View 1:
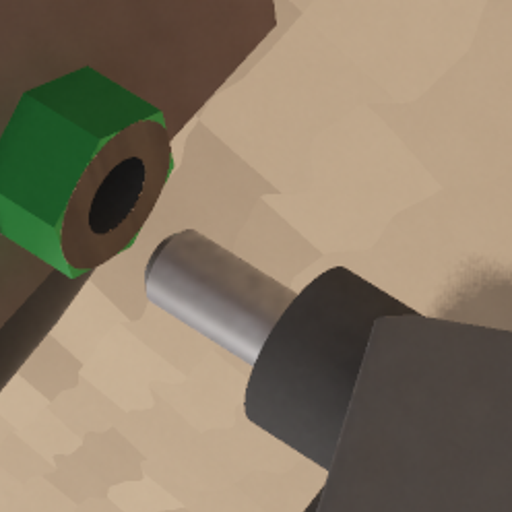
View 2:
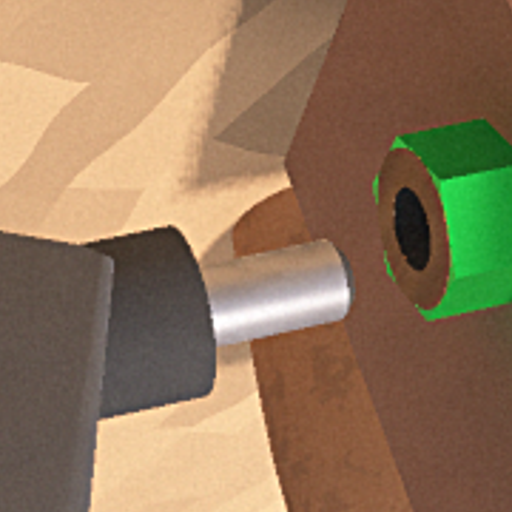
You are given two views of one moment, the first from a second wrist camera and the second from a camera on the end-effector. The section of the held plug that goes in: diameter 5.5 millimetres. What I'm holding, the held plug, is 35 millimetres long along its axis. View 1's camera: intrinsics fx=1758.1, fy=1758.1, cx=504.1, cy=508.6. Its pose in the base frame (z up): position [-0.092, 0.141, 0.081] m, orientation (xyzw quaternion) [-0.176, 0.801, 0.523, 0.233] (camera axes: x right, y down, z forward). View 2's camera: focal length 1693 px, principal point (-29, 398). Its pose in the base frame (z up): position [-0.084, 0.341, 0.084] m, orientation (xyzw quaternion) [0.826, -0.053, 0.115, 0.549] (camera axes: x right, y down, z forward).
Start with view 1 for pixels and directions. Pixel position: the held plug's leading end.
(163, 259)
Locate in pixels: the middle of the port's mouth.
(116, 195)
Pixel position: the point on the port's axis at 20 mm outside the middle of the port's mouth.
(362, 348)
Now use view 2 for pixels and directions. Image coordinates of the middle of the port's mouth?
(412, 229)
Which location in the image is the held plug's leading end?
(343, 277)
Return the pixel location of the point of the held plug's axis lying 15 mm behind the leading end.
(128, 323)
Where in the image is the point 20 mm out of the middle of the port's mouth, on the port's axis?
(129, 289)
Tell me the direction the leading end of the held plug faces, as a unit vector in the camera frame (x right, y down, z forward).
[0.97, -0.21, 0.13]
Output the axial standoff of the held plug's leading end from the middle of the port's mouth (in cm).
0.57 cm
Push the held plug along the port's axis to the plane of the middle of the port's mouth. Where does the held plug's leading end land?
(422, 260)
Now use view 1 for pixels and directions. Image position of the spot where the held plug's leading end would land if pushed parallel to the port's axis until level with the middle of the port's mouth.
(94, 216)
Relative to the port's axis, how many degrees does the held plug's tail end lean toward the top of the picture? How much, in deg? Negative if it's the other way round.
0
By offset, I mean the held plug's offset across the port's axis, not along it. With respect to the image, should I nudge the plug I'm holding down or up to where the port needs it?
up
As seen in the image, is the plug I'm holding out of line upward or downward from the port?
downward
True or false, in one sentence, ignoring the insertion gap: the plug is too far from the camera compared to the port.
False, it is not too far from the camera.
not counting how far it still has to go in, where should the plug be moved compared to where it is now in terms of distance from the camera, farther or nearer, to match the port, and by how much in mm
farther, 1.1 mm
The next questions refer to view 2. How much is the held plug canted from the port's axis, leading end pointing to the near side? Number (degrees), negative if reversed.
0
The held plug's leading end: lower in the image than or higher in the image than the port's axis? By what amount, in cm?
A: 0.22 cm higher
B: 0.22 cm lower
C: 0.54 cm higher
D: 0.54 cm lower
B
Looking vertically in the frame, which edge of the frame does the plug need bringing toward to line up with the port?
The top edge
